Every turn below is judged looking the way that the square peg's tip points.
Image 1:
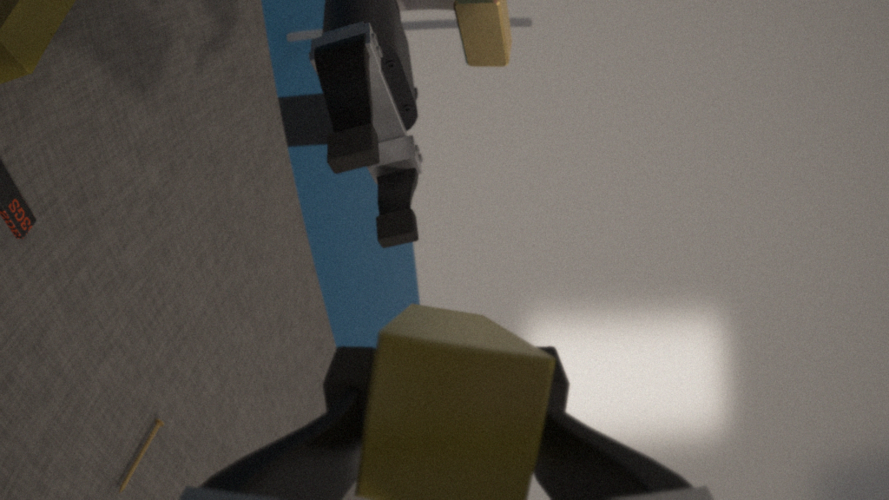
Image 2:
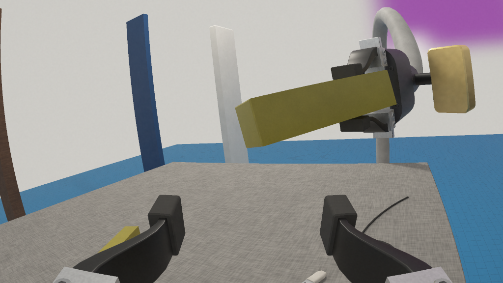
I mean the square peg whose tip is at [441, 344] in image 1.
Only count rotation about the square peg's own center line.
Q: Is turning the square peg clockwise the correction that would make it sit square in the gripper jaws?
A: No
